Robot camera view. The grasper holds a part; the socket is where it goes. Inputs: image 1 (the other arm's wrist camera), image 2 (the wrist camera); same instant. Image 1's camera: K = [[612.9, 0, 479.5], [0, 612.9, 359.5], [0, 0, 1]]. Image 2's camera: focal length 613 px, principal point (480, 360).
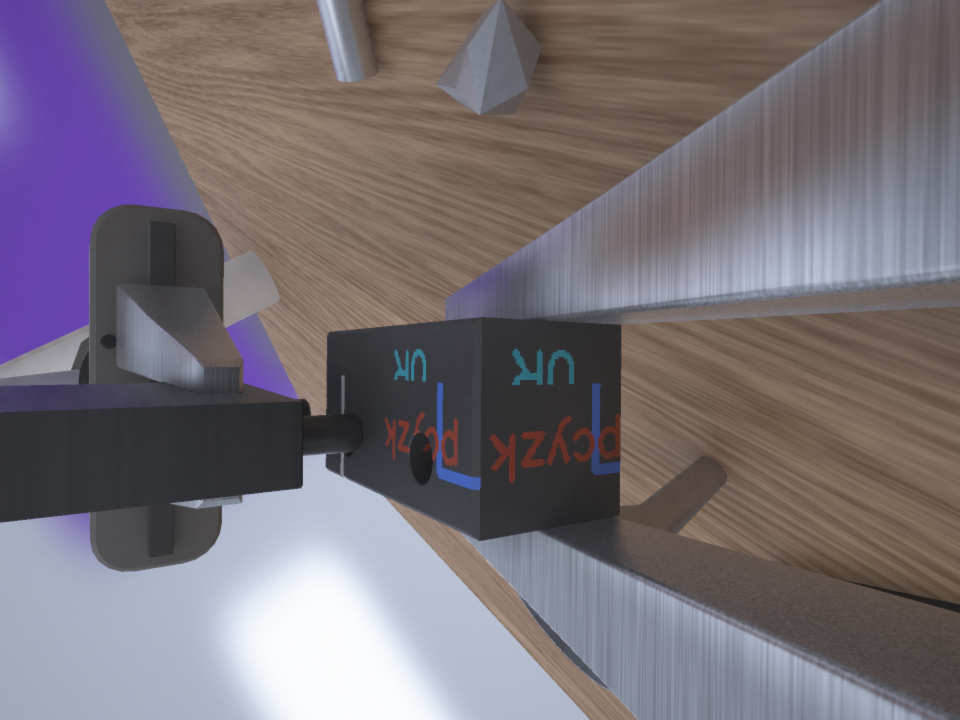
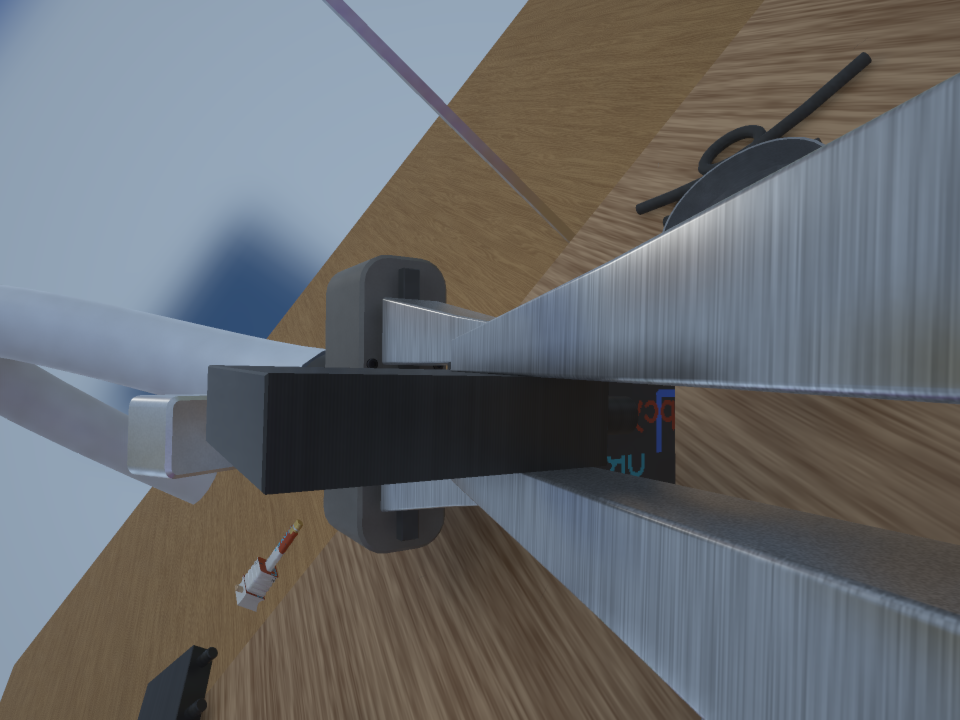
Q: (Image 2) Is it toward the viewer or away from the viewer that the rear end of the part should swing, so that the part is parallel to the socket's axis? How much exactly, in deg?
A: 0 deg
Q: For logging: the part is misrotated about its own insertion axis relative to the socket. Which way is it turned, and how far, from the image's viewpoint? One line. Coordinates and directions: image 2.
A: clockwise 2 degrees
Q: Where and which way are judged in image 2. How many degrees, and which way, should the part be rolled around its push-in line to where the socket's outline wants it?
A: 2° counterclockwise.
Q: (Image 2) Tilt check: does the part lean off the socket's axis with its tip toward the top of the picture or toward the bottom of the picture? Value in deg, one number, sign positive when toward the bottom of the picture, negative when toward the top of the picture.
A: 0
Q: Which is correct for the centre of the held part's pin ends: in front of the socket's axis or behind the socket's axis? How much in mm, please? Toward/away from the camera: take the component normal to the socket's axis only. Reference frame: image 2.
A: In front, 28.4 mm
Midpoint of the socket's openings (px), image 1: (379, 445)
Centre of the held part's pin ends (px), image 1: (329, 422)
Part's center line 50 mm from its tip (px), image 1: (74, 436)
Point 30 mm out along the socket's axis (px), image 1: (214, 457)
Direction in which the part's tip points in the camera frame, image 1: [0.84, 0.00, 0.54]
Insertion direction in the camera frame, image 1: [0.84, 0.01, 0.54]
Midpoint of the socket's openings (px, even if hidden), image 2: (506, 396)
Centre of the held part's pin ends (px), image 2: (573, 408)
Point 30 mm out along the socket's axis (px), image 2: (406, 397)
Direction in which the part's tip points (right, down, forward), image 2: [0.85, 0.03, 0.52]
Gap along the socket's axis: 0.2 mm
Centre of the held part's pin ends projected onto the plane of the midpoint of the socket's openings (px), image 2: (574, 408)
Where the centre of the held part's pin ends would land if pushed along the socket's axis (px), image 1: (330, 422)
